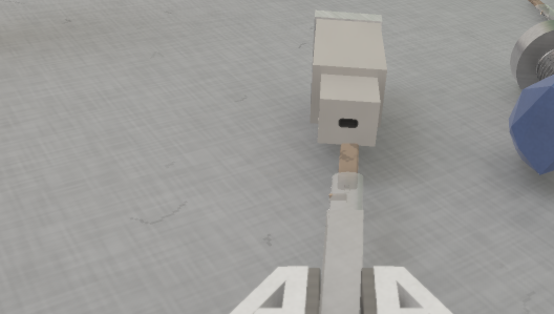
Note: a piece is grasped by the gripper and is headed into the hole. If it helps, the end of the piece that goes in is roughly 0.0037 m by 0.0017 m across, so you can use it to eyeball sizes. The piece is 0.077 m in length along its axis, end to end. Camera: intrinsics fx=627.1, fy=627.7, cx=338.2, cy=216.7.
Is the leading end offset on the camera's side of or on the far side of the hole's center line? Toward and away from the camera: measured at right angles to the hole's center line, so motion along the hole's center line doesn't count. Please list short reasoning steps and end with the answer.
Leading end at (349, 146), hole at (348, 123)
Gap along the axis ≈ 7.9 mm
Pushed straight in, it lands at (349, 127)
Its miss has a component of 4.7 px away from the camera
Scale that way ≈ 4.13 px/mm
Offset = 4.7 / 4.13 = 1.1 mm
So: Far side
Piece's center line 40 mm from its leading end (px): (341, 279)
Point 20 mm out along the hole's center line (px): (349, 174)
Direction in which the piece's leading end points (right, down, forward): [0.04, -0.60, 0.80]
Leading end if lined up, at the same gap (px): (348, 141)
